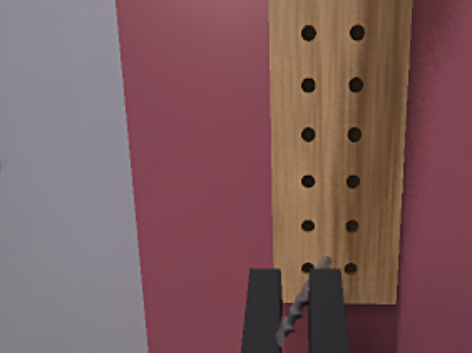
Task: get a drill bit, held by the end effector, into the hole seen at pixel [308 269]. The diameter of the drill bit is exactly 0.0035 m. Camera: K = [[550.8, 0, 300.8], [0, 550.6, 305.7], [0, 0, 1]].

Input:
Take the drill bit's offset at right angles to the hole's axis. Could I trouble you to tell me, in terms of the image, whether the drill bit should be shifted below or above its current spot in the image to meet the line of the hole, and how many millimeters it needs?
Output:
Below, 6.5 mm
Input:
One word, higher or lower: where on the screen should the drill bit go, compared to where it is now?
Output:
lower
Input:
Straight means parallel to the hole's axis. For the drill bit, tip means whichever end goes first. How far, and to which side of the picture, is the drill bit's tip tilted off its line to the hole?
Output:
8° to the right
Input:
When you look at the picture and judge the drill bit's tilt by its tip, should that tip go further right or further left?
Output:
The tip should go further left.
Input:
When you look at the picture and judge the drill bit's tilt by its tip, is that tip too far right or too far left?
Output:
The tip is too far right.
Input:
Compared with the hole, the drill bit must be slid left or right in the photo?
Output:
Left
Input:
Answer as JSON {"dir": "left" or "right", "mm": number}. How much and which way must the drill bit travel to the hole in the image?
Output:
{"dir": "left", "mm": 5.8}
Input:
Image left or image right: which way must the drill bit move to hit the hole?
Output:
Image left
